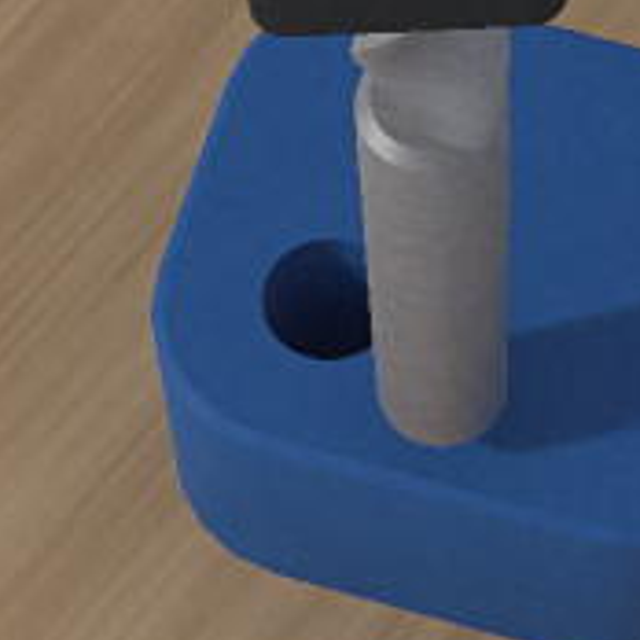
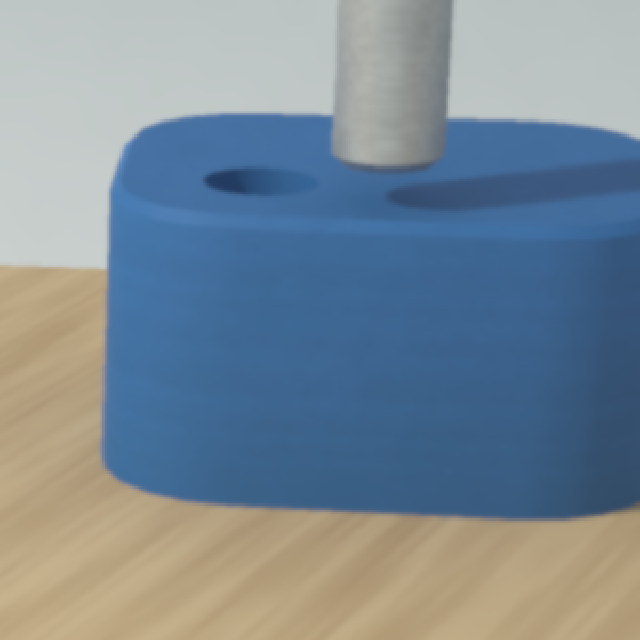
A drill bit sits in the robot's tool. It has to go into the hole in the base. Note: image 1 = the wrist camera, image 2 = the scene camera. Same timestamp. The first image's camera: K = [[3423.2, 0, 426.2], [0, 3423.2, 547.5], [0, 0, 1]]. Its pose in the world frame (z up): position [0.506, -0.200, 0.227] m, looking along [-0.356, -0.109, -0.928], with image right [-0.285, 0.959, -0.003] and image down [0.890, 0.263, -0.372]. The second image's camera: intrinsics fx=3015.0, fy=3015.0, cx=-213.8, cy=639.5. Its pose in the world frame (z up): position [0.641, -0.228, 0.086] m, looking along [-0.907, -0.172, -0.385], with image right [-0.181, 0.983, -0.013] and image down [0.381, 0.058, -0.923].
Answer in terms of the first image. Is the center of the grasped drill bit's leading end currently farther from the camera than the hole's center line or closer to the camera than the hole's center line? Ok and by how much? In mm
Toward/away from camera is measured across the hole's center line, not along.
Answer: closer, 8.1 mm
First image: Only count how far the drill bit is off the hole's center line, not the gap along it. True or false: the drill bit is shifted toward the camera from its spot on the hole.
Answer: True
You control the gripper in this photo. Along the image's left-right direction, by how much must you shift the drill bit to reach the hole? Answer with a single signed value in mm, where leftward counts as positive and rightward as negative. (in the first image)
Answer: +6.9 mm
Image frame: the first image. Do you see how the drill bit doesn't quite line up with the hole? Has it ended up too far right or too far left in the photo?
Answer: It's ended up too far right.
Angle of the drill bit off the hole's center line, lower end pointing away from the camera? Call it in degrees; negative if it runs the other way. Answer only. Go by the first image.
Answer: 0.3
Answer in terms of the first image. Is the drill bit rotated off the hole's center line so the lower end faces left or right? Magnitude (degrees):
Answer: right, 0.9°
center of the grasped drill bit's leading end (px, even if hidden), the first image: [442, 391]
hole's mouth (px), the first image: [329, 299]
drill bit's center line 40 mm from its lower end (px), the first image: [430, 71]
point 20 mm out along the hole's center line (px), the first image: [319, 148]
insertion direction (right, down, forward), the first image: [0.00, 0.37, 0.93]
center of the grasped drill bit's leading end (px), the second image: [387, 162]
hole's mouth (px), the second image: [260, 181]
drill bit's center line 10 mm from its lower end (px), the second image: [394, 24]
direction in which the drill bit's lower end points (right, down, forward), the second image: [0.03, 0.92, 0.39]
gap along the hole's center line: 3.0 mm
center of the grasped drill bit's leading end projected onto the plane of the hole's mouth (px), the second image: [384, 203]
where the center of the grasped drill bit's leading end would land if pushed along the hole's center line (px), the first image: [442, 411]
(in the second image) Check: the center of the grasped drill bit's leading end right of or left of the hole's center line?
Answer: right
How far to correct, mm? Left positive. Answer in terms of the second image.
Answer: 9.1 mm
